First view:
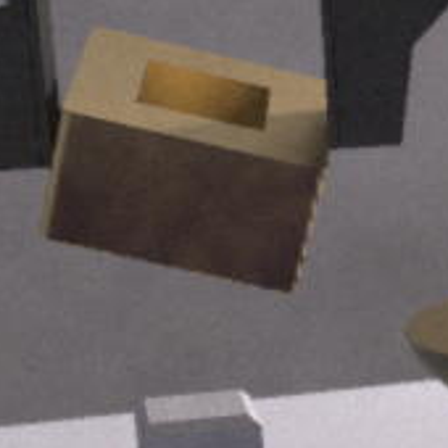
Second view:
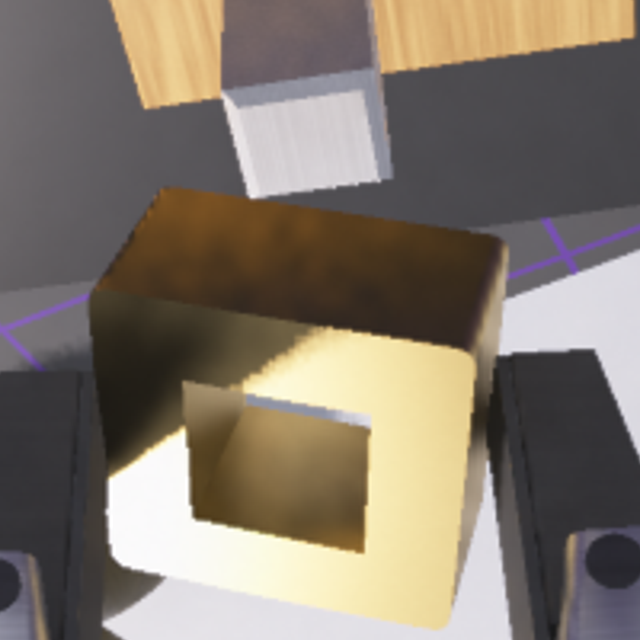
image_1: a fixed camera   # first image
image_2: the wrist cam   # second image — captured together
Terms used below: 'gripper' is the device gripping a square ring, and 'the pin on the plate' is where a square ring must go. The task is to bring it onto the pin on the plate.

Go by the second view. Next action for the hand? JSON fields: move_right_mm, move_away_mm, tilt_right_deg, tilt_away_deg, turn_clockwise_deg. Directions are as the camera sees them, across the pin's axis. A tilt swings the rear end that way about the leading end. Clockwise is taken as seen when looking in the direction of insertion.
{"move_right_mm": -0.5, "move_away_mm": -4.3, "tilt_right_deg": 17, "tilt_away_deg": 14, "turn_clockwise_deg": -8}
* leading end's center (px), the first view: (177, 216)
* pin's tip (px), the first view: (195, 406)
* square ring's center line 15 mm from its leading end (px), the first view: (202, 106)
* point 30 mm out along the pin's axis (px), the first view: (176, 169)
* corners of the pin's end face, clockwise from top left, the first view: (144, 398), (238, 389), (248, 413), (149, 423)
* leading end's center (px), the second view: (326, 353)
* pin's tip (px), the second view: (310, 145)
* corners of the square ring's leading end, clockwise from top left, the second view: (156, 182), (510, 235), (482, 508), (172, 450)
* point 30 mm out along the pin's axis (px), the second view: (322, 381)
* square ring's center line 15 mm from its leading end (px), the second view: (281, 459)
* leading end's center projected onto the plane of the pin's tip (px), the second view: (316, 175)
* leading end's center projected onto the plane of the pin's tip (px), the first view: (192, 397)
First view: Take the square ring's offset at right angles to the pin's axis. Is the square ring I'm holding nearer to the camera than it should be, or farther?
It's farther than it should be.
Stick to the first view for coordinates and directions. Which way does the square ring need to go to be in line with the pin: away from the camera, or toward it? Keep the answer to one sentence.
It needs to go toward the camera.
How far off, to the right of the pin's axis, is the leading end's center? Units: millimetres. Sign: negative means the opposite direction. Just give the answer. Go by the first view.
-0.3
